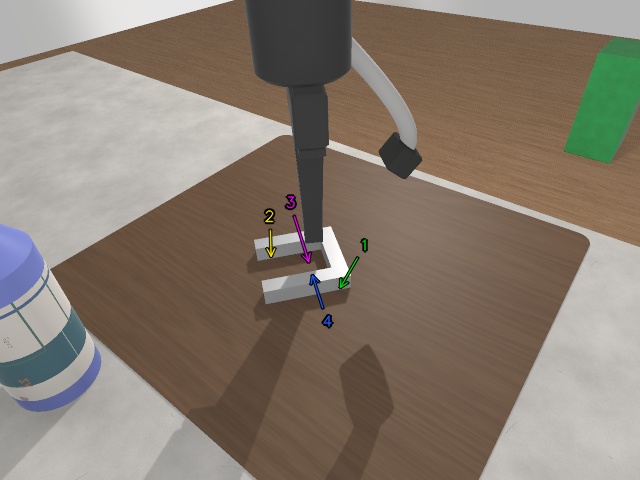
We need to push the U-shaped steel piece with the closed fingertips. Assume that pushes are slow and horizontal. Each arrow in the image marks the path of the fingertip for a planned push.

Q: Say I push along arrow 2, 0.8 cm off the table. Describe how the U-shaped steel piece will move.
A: It slides, and turns counterclockwise by about 20° (seen from above).

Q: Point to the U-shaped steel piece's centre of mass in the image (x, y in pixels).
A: [307, 261]
